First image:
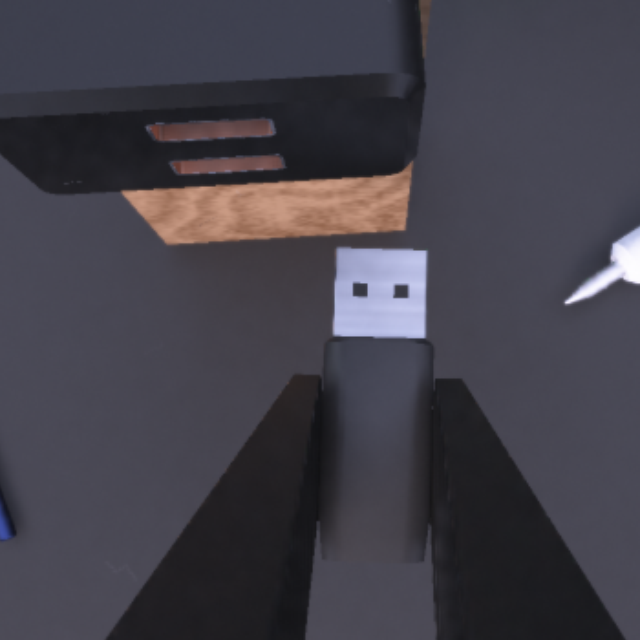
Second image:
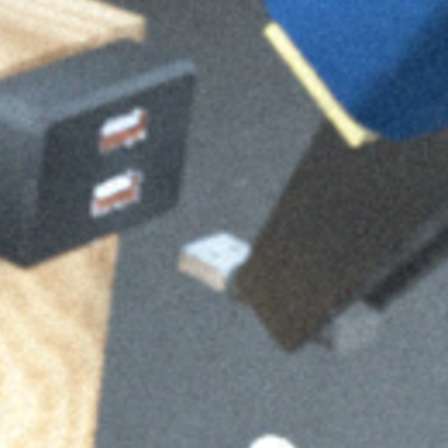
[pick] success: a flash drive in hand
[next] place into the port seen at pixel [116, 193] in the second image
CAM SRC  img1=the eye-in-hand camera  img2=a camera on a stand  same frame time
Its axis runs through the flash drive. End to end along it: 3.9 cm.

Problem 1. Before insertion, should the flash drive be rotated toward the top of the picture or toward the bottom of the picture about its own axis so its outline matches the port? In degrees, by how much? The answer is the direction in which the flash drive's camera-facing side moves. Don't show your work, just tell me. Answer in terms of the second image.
0°

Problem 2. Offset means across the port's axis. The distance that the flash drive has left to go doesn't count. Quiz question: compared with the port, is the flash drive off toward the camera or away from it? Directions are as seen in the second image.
Away from it

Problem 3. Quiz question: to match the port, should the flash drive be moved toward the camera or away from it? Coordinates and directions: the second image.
Toward it

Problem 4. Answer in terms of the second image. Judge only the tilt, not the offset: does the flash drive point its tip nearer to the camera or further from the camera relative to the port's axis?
further

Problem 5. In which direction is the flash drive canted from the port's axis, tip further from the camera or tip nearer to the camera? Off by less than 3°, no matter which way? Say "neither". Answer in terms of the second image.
further

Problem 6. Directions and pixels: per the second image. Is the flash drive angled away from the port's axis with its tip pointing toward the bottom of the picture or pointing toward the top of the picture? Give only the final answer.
up

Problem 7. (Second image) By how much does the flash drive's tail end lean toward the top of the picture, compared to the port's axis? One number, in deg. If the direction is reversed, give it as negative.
-4
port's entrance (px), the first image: [228, 164]
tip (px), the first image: [381, 250]
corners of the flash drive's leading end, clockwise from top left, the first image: [335, 245], [427, 248], [426, 255], [337, 252]
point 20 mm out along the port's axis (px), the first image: [233, 329]
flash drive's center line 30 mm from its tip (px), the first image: [375, 482]
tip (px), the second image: [200, 250]
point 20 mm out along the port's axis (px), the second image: [200, 228]
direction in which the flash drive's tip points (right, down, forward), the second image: [-0.62, -0.37, 0.69]
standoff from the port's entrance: 8.6 mm
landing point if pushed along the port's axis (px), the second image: [165, 235]
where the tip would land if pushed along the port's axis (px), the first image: [377, 187]

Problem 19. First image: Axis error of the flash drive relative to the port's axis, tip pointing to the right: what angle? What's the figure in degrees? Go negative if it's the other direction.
5

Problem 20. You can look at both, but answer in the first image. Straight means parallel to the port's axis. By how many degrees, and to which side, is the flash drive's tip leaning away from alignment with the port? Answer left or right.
5 degrees, right

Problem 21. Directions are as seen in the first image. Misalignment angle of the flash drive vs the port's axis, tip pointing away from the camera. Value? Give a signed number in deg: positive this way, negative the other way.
-1
